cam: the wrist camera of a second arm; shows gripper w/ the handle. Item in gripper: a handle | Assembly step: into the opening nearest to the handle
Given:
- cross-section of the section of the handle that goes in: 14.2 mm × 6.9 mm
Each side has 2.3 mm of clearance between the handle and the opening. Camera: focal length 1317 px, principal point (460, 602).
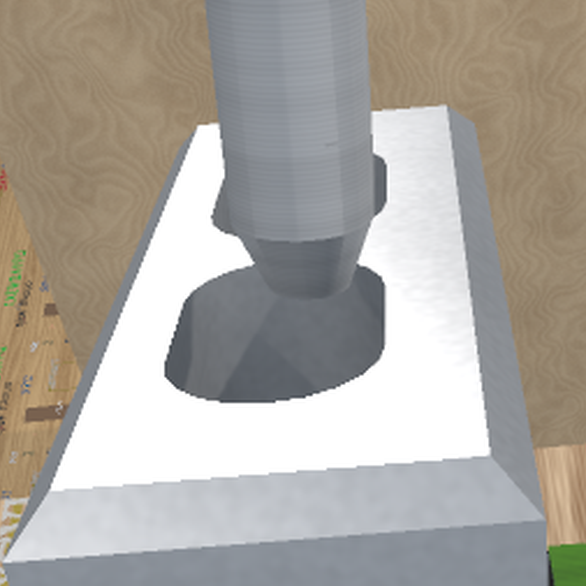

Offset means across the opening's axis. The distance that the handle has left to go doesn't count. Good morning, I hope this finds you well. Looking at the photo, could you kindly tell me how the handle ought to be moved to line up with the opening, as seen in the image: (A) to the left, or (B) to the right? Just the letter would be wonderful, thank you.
A
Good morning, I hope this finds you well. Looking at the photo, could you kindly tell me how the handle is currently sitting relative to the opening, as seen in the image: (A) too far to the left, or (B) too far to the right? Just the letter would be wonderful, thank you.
B
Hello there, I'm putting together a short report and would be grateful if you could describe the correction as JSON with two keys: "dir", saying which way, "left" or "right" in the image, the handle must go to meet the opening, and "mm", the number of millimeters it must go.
{"dir": "left", "mm": 2.1}
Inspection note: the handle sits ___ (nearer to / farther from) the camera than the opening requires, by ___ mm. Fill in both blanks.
Nearer to, 1.3 mm
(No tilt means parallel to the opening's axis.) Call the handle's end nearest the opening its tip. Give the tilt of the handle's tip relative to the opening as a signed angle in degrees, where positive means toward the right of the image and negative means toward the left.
-3.1°
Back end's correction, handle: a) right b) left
b
